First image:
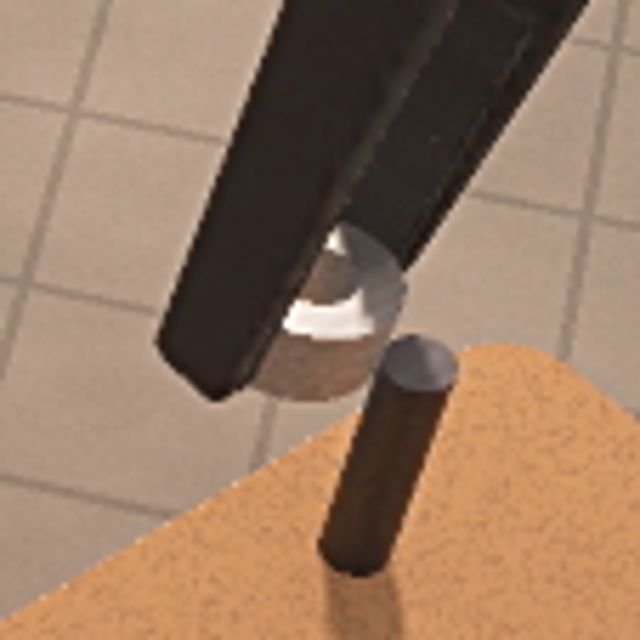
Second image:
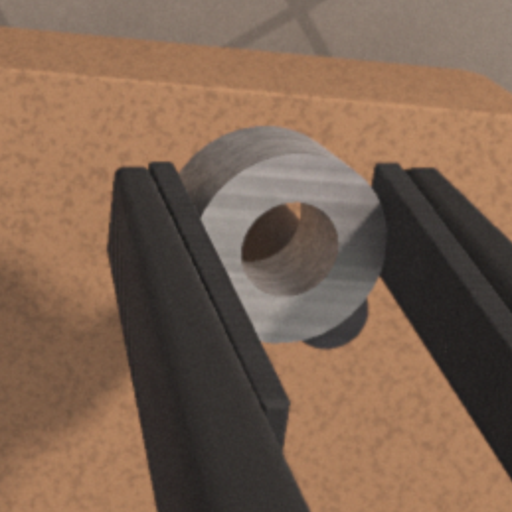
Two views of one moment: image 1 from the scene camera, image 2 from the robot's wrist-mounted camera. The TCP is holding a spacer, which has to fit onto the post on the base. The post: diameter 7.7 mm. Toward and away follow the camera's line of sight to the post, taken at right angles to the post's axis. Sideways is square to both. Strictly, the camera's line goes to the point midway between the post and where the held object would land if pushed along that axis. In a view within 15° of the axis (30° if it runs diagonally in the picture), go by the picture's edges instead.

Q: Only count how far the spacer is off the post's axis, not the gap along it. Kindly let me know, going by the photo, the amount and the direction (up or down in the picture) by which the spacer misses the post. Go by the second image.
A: Up, 10.2 mm
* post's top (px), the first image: (419, 362)
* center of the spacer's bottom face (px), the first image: (288, 340)
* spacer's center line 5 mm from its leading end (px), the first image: (302, 304)
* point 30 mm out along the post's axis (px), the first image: (496, 144)
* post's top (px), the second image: (329, 312)
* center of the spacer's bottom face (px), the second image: (254, 216)
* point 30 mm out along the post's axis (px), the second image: (442, 450)
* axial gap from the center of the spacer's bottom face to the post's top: 0.9 mm
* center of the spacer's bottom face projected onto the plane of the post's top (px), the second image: (251, 213)
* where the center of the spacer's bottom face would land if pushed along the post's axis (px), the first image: (286, 346)
